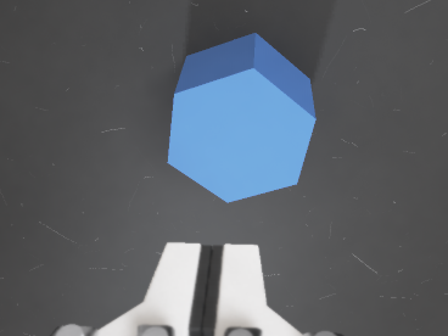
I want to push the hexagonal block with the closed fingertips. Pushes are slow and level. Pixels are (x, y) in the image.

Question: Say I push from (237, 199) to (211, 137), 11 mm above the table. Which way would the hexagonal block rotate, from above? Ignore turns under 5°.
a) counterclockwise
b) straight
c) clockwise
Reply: c
